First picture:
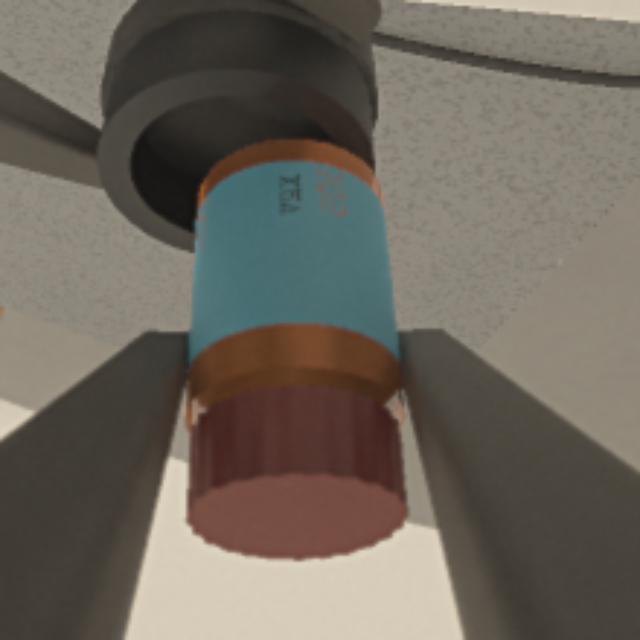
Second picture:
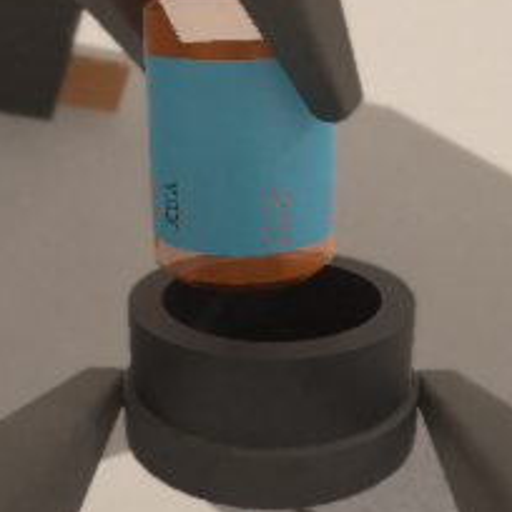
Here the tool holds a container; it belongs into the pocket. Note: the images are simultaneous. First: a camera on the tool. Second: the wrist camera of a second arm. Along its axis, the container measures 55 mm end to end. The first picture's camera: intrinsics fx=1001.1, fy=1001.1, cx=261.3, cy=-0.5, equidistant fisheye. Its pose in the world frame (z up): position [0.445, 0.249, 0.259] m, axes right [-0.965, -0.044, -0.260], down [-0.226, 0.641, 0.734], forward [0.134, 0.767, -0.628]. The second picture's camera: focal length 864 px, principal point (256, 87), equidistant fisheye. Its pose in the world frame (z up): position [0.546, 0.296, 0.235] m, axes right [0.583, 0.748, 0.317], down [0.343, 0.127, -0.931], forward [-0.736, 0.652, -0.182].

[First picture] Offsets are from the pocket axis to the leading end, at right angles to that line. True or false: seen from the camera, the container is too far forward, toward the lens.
False
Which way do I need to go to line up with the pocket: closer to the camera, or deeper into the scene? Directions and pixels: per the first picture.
Closer to the camera.
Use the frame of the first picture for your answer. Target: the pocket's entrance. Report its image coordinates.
(235, 173)
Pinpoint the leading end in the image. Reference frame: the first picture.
(290, 195)
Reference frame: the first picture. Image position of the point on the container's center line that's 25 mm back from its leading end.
(293, 325)
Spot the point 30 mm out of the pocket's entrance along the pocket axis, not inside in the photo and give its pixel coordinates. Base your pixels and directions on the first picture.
(228, 333)
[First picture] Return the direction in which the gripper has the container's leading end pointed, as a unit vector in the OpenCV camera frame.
[0.00, -0.59, 0.81]
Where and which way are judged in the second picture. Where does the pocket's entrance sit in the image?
(271, 295)
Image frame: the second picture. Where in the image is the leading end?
(243, 262)
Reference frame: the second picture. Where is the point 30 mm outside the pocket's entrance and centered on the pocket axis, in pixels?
(273, 102)
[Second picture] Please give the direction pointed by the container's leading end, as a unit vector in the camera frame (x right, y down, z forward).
[0.02, 0.99, 0.15]
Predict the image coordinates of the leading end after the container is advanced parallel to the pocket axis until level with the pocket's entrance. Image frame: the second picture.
(244, 277)
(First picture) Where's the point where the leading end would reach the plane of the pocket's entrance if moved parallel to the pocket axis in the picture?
(290, 183)
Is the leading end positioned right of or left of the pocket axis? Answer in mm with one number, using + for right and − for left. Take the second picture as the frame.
-4.4
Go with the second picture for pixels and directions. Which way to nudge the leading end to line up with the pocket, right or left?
right
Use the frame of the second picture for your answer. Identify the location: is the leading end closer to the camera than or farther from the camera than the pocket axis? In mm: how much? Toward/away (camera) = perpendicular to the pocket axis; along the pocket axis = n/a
7.7 mm farther
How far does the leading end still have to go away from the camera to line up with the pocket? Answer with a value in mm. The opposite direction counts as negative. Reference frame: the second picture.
-7.7
